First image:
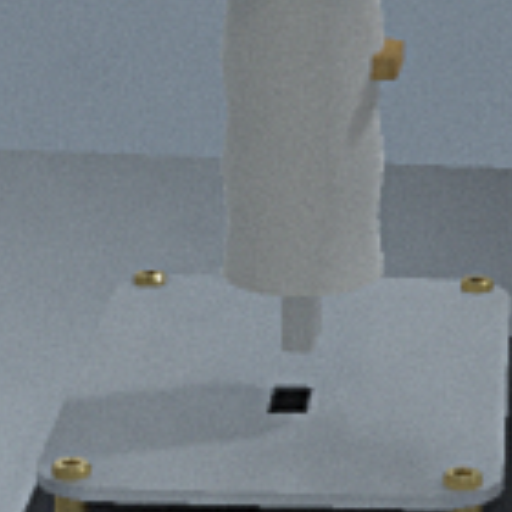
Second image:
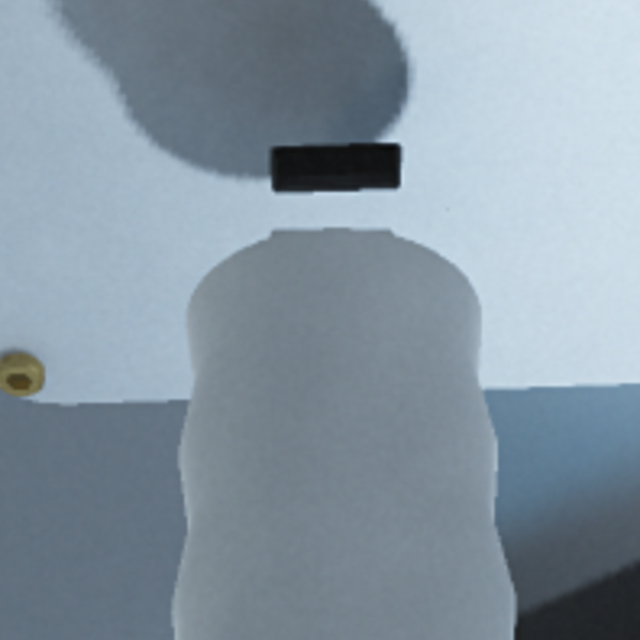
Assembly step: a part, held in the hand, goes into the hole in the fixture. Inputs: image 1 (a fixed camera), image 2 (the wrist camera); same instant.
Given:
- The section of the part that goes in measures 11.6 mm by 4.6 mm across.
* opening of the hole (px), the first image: [290, 399]
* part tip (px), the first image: [302, 341]
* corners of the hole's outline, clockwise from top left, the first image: [277, 387], [309, 387], [303, 412], [270, 412]
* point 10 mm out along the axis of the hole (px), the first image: [290, 335]
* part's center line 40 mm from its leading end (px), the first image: [302, 73]
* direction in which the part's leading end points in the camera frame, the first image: [0.01, 0.93, 0.36]
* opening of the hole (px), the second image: [336, 168]
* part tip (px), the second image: [331, 246]
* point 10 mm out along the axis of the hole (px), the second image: [338, 236]
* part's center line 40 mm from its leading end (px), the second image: [343, 582]
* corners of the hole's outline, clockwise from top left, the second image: [274, 150], [396, 146], [396, 185], [276, 189]
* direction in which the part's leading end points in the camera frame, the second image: [-0.03, -0.75, 0.67]
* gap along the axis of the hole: 9.4 mm
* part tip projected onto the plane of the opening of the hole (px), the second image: [329, 183]
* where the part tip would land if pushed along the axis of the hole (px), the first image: [302, 401]
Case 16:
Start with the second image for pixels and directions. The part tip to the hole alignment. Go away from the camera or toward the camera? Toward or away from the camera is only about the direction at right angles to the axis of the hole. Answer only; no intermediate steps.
toward
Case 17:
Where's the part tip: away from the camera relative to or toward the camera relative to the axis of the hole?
away
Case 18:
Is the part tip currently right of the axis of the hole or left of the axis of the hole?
left
